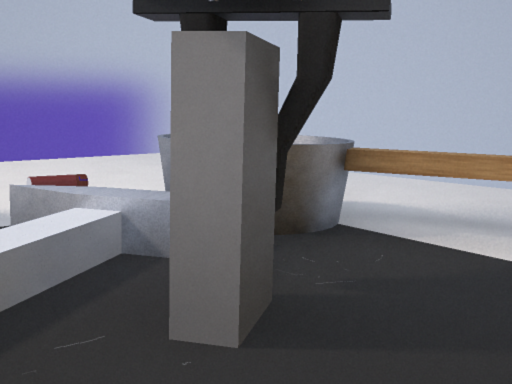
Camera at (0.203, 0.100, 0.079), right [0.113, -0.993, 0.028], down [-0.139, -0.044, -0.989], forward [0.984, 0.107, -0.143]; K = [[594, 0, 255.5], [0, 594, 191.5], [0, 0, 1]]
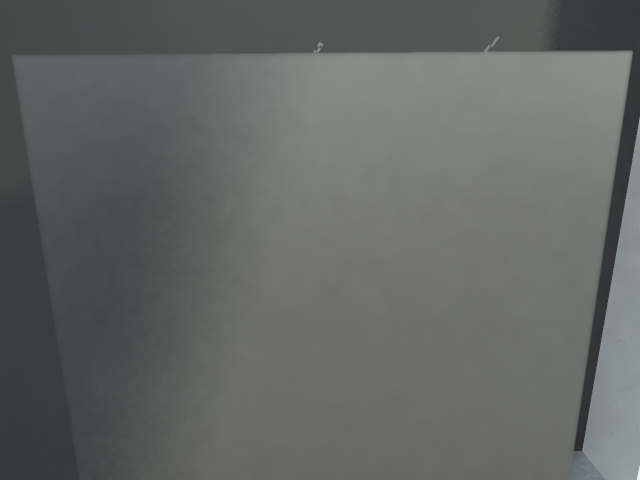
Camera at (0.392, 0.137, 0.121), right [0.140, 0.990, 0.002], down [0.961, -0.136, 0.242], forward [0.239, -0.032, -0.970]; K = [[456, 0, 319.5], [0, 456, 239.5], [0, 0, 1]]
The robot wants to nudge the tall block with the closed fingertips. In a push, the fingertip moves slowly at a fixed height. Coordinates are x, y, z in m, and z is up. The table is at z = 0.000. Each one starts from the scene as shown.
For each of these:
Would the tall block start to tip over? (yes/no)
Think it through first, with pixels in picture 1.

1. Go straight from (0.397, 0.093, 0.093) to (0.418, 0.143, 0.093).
Center of mass: (228, 183)
Path: (348, 64) to (207, 66)
The push is 0.093 m up, and the edge of the base is 0.014 m past the center of mass.
Tipping takes table friction over about 0.2, and most tables have more.
Answer: yes

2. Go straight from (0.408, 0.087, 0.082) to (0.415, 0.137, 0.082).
Center of mass: (228, 183)
Path: (365, 100) to (220, 96)
The push is 0.082 m up, and the edge of the base is 0.012 m past the center of mass.
Tipping takes table friction over about 0.1, and most tables have more.
Answer: yes
